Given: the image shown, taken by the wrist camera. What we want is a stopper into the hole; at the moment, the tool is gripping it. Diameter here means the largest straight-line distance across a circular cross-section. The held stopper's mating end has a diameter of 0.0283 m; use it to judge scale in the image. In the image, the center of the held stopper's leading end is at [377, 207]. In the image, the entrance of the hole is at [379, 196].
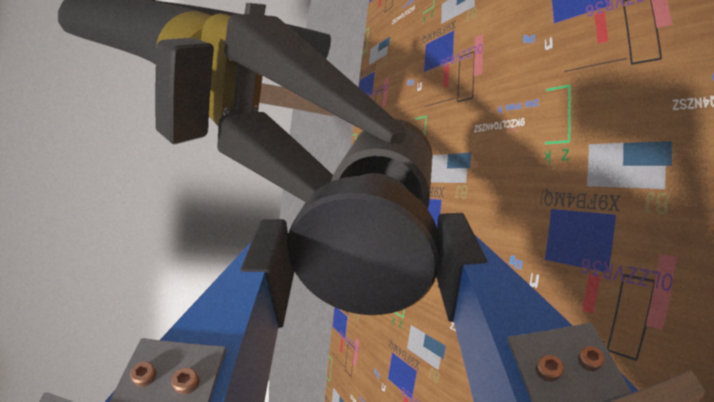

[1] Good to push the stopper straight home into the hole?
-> Yes. It's lined up and straight, so guide it straight in.

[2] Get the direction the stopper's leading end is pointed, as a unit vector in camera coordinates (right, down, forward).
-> [0.19, -0.48, 0.86]

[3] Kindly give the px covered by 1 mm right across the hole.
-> 3.0

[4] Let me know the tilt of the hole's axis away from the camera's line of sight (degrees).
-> 29

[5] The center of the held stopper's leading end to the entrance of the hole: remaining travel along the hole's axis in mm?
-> 6.9 mm

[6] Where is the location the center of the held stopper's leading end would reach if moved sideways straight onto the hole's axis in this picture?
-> [375, 206]

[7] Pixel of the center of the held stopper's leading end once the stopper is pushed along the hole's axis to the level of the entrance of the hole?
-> [380, 197]

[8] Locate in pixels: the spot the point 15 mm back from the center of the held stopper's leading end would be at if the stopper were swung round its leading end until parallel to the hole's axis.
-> [368, 233]
